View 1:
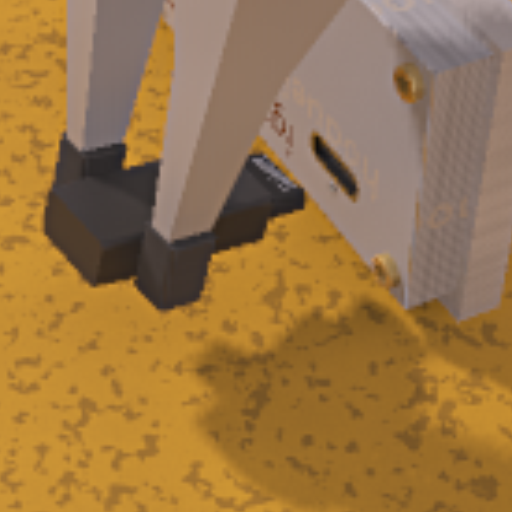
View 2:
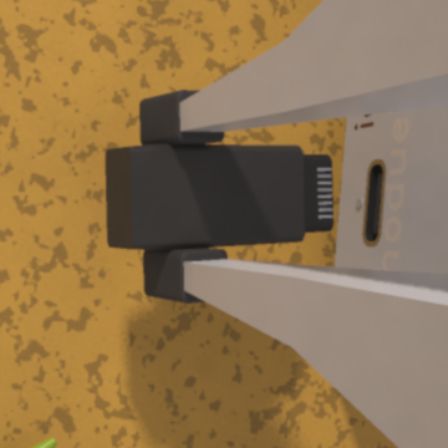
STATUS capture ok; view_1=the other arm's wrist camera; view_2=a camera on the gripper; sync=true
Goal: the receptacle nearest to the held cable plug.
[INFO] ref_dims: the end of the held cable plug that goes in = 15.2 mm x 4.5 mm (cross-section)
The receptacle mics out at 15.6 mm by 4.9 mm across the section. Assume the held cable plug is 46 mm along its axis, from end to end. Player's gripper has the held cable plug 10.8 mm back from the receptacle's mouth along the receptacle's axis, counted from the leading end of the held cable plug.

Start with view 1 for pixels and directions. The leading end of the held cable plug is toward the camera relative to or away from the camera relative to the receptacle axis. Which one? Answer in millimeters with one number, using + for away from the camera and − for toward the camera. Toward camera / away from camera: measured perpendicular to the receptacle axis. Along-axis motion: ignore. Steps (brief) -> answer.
View 1: leading end at [281, 180], receptacle at [334, 165]
View 2: leading end at [326, 193], receptacle at [374, 202]
Let g be the gap along the axis, d the offset away from view 1's camera, and s the offset downward in view 1
s ≈ -0.6 mm
In view 1 it looks 10.1 mm out along the axis: 0.91 g + 0.42 d = 10.1
In view 2 it looks -0.8 mm across the axis (down is positive): -0.63 d + 0.78 s = -0.8
Solving: g = 10.9 mm, d = 0.5 mm
So: 0.5
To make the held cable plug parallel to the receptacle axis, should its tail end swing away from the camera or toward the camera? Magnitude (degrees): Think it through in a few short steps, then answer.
If it were straight, the held cable plug would be seen about 67° from end-on
It's seen about 53° from end-on
Its tail end leans 67 - 53 = 14° toward the camera, so its leading end points away from the camera
So: 14° away
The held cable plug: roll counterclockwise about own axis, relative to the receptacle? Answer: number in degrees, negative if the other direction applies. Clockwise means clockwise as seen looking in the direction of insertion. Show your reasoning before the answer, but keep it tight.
Across its leading end, its midline runs from [278, 190] to [284, 170]
Matched to the receptacle, that would run from [278, 190] to [284, 170]
So it's rolled about 0°
So: 0
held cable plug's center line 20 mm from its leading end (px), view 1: [194, 204]
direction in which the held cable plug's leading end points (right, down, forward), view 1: [0.79, -0.22, 0.57]
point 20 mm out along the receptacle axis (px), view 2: [283, 192]
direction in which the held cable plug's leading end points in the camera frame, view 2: [0.87, -0.01, 0.49]
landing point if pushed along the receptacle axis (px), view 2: [374, 198]
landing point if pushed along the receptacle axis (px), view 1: [331, 163]
